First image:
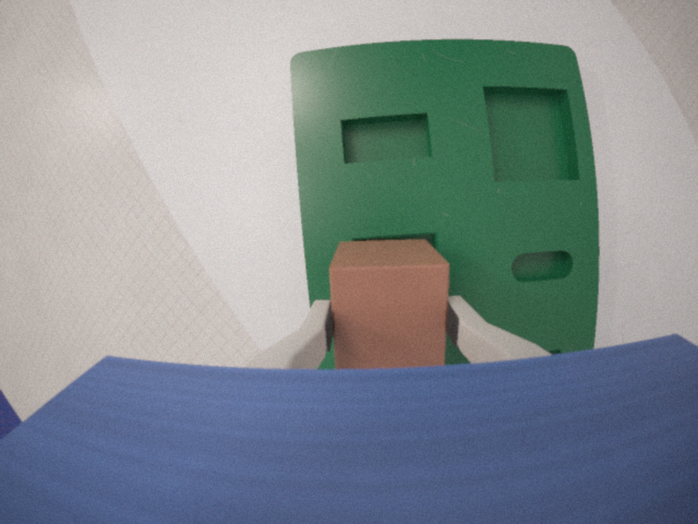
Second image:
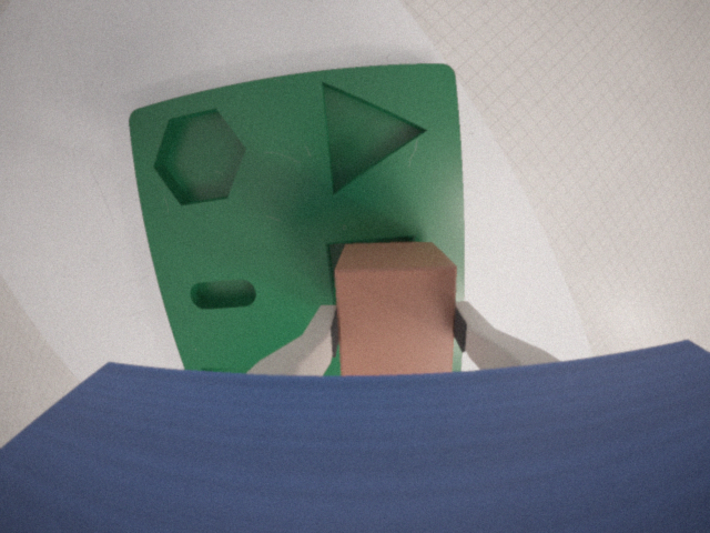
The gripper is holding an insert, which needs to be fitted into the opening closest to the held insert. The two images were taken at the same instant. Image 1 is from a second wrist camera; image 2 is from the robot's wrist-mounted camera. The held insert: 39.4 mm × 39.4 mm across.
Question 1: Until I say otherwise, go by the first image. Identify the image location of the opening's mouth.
[397, 277]
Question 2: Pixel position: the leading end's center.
[383, 281]
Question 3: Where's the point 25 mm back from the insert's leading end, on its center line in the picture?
[386, 298]
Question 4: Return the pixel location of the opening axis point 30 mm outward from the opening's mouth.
[399, 290]
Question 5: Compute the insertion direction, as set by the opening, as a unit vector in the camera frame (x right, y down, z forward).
[0.10, -0.13, 0.99]
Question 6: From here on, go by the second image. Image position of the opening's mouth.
[373, 281]
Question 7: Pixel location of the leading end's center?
[389, 284]
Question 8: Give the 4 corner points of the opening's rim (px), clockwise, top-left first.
[327, 245], [413, 237], [416, 314], [337, 322]
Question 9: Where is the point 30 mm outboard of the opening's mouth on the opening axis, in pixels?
[378, 307]
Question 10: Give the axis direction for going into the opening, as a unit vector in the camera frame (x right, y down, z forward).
[-0.02, -0.31, 0.95]
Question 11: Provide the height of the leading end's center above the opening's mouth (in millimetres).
6 mm
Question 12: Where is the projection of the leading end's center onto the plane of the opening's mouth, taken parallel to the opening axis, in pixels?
[388, 279]
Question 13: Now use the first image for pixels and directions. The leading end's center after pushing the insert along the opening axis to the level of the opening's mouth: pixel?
[383, 278]
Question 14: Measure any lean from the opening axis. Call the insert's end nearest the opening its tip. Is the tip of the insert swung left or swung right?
It's swung left.
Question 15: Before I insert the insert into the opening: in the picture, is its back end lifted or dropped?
Dropped
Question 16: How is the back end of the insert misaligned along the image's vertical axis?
Tilted down
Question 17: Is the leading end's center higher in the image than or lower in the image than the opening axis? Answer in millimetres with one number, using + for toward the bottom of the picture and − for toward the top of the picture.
1
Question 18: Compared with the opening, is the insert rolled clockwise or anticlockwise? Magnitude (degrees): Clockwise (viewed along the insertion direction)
Clockwise, 3°
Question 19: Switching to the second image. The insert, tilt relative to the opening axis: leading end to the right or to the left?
Right
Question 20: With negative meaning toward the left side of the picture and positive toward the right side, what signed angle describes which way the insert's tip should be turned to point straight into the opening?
-2°
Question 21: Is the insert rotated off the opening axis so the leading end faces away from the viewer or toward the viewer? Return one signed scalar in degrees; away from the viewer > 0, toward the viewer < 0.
6
